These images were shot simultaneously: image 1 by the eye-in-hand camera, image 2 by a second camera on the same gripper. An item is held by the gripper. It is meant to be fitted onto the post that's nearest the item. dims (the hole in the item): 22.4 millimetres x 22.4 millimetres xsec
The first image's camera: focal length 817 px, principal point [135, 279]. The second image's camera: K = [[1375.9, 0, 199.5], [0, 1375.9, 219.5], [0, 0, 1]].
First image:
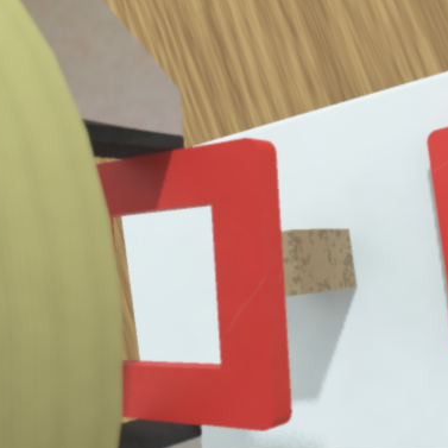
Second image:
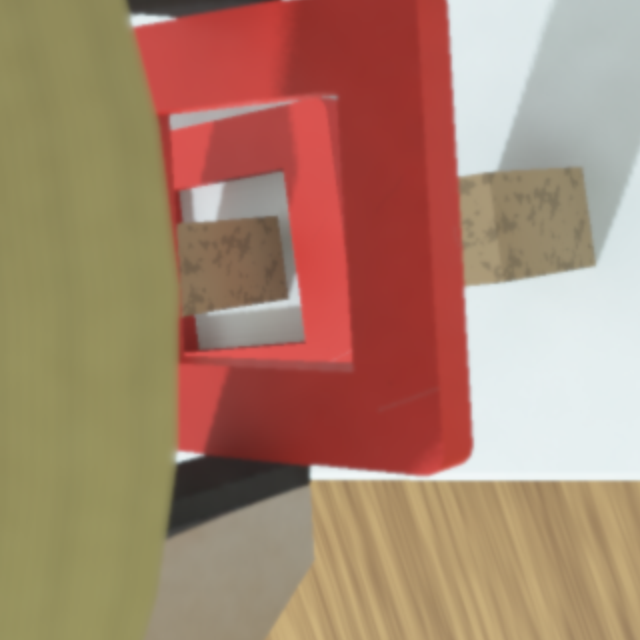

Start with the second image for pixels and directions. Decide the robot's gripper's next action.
Turn the item 5° anticlockwise, as seen from its back end. Then push it straight on.

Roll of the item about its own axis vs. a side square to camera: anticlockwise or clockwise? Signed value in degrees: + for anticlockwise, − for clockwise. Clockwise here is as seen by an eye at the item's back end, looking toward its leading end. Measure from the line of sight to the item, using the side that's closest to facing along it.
-3

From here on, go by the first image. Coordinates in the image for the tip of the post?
[268, 266]

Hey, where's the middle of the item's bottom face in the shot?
[173, 286]

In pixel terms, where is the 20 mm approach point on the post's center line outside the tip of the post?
[200, 271]

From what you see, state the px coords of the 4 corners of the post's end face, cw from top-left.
[237, 239], [292, 229], [301, 294], [246, 301]

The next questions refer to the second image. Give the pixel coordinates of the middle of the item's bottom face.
[271, 231]

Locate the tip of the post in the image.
[447, 233]

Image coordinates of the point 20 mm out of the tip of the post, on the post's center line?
[333, 247]

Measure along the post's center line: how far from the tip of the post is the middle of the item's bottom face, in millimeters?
27.9 mm

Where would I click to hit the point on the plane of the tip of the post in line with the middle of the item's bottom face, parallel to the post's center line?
[439, 215]

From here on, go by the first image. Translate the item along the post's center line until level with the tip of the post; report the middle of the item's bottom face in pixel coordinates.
[273, 276]
